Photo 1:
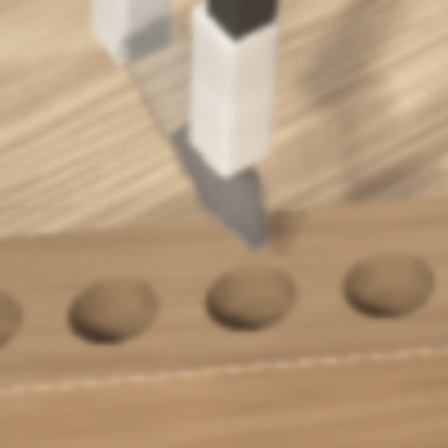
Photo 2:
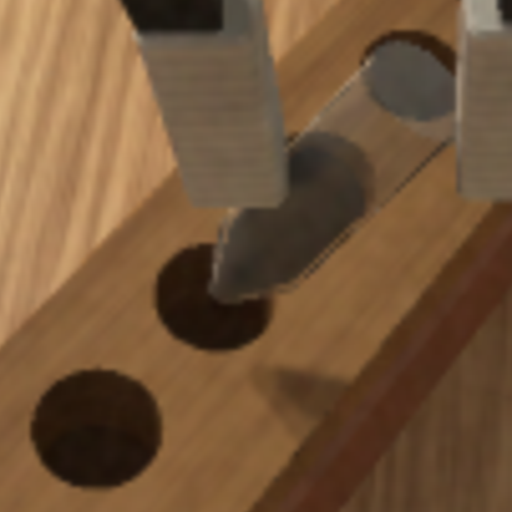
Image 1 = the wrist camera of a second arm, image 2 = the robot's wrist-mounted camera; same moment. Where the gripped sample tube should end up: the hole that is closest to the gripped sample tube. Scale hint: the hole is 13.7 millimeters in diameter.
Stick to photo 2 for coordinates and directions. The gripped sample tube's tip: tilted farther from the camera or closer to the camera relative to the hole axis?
Closer
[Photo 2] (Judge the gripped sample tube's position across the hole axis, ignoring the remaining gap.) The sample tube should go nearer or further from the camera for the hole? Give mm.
Further, 3 mm.
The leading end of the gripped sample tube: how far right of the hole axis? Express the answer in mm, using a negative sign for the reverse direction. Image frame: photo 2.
1
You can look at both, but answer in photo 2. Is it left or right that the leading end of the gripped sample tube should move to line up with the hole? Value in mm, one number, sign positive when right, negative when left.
-1
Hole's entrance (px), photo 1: (251,297)
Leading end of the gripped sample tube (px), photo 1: (262,248)
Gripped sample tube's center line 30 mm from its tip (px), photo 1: (171,75)
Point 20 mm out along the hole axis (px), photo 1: (232,197)
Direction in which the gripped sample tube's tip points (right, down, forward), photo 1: [0.39, 0.84, 0.36]
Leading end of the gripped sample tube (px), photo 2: (221,292)
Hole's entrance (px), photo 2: (215,296)
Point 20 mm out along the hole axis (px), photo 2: (231,206)
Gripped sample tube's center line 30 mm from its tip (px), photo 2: (376,135)
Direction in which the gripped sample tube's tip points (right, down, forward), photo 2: [-0.56, 0.44, 0.70]
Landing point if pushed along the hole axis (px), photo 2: (215,323)
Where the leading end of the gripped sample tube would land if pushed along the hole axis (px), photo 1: (269,285)
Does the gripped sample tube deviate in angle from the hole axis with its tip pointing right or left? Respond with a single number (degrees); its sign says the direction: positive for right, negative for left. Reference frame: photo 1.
16
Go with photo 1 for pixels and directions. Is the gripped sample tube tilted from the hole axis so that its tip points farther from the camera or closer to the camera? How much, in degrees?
Closer, 18 degrees
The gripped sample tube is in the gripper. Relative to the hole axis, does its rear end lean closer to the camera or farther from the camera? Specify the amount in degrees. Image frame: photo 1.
Farther, 18 degrees
